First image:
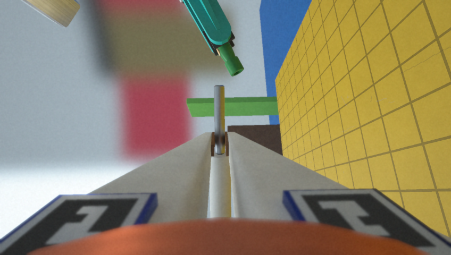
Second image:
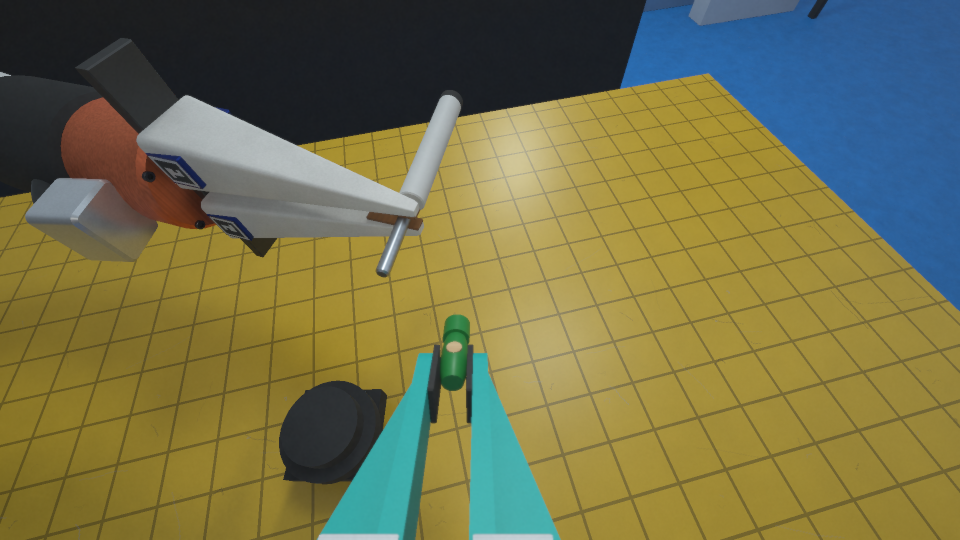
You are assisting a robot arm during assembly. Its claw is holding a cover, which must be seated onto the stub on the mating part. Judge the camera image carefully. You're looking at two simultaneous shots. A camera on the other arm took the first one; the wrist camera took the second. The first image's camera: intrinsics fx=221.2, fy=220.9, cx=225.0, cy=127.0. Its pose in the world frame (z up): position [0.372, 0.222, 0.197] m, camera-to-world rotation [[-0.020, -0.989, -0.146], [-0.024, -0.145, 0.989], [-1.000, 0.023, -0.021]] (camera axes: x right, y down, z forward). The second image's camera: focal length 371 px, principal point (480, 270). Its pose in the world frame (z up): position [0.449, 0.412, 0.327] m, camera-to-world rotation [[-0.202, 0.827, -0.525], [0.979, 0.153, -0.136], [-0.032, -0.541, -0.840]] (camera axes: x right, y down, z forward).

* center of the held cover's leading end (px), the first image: (237, 72)
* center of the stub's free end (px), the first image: (219, 85)
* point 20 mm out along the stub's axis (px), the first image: (218, 48)
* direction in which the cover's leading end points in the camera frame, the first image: [0.48, 0.88, -0.06]
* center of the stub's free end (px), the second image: (381, 274)
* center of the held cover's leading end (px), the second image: (457, 324)
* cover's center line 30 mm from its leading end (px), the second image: (452, 378)
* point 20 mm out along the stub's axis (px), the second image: (364, 317)
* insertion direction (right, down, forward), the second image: [0.20, -0.83, 0.51]
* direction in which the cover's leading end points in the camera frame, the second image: [0.00, -0.50, 0.86]
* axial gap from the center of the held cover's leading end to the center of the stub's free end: 10 mm
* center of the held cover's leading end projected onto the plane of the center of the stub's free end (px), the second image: (462, 302)
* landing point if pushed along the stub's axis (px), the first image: (237, 87)

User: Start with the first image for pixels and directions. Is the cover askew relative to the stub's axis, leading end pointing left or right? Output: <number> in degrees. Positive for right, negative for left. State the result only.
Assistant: 28

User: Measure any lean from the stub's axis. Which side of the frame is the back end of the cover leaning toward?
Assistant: Left

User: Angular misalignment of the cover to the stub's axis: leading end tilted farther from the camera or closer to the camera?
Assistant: closer

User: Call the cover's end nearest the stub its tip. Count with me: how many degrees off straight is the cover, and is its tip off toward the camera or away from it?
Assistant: 11 degrees, toward the camera.

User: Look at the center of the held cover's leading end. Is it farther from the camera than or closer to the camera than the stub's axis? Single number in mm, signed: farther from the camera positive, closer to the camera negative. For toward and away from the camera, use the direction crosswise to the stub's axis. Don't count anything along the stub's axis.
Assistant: 34

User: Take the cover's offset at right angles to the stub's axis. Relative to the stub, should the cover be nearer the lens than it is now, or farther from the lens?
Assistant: Nearer
